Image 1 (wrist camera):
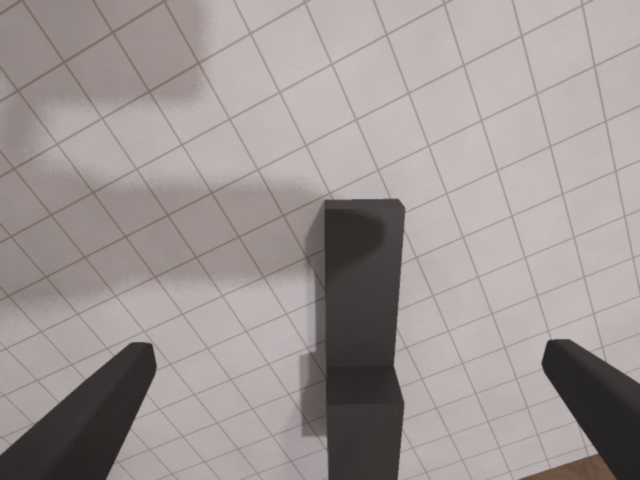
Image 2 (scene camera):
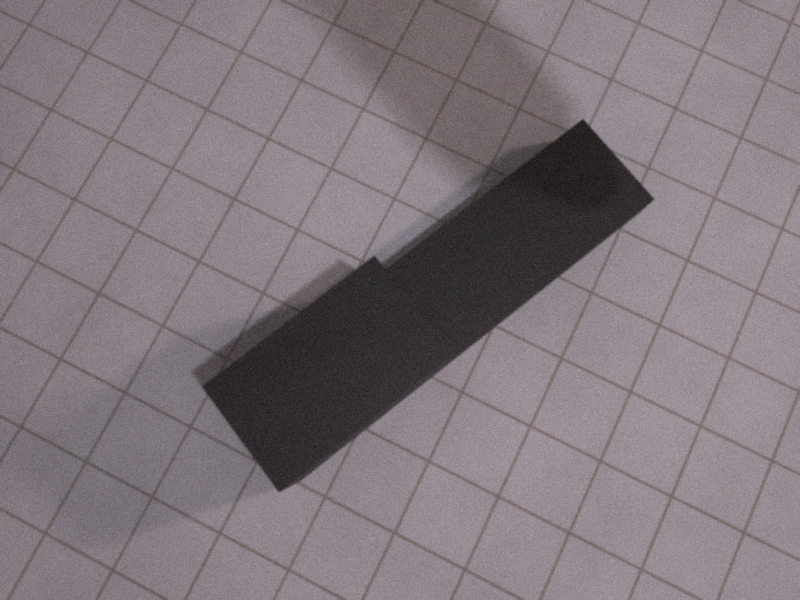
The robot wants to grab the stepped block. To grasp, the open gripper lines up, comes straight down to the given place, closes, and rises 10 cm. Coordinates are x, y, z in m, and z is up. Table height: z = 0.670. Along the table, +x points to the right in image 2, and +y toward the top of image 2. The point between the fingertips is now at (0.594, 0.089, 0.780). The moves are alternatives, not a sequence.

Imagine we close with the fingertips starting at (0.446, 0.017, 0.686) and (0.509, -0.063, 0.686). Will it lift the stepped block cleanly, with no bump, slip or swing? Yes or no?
No

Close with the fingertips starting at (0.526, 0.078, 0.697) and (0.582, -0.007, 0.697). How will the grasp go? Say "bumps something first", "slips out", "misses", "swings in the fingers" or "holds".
misses

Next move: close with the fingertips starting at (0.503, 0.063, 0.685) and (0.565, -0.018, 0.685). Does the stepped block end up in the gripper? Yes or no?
Yes

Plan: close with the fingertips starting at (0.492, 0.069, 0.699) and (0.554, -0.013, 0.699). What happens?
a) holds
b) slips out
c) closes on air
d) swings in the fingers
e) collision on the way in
a

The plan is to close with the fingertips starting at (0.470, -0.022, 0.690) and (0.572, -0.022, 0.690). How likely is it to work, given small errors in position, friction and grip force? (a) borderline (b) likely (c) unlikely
c

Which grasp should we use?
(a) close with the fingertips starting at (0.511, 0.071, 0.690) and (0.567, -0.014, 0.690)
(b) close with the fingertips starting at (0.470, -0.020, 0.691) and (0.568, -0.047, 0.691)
(a)

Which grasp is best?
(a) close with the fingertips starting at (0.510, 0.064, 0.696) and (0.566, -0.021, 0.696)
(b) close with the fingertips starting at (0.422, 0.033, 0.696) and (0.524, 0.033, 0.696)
(a)
